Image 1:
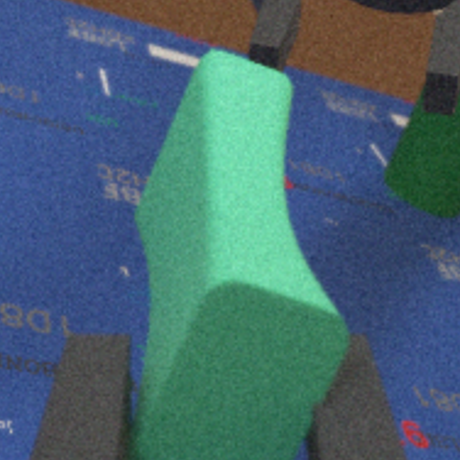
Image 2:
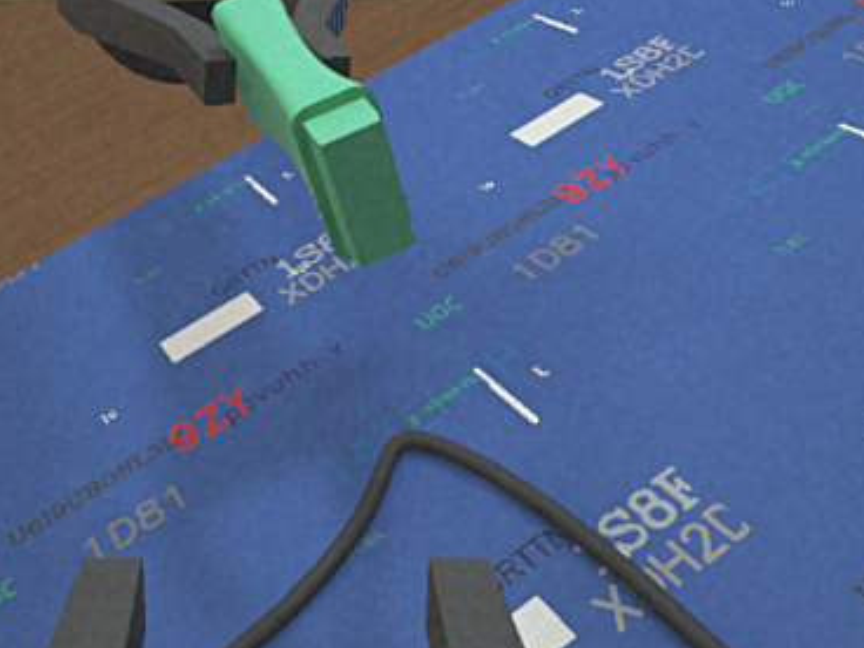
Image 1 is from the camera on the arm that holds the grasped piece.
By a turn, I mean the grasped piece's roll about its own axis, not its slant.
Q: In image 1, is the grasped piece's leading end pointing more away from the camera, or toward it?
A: Away
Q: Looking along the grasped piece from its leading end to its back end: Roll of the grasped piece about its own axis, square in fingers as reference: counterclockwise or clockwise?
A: Counterclockwise
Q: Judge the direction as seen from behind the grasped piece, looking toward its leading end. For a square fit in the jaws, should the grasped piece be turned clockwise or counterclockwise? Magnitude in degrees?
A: Counterclockwise, 21.7°
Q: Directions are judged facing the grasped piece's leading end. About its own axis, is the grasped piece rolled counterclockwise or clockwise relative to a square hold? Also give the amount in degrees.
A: Counterclockwise, 21.7°
